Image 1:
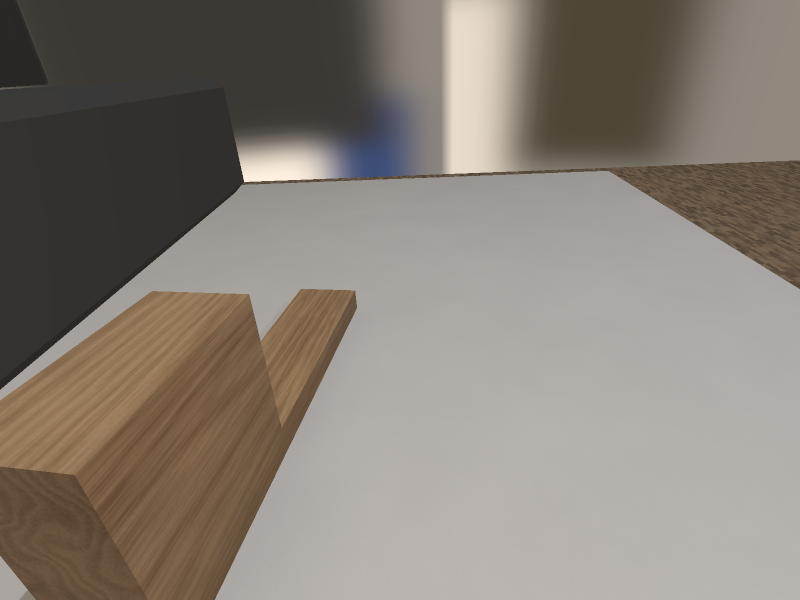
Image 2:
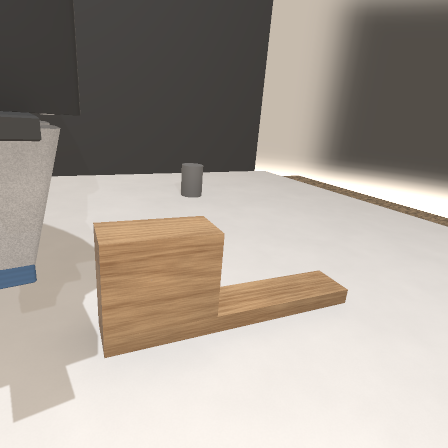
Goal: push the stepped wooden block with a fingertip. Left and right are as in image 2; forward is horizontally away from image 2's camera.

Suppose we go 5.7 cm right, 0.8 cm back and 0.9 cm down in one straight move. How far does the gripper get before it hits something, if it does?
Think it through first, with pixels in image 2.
Path of the gripper's tip: (11, 276) to (135, 312)
Height above the table: 4.7 cm to 3.9 cm
After 3.1 cm, a finger hits the stepped wooden block at (99, 245).
Answer: About 3.1 cm
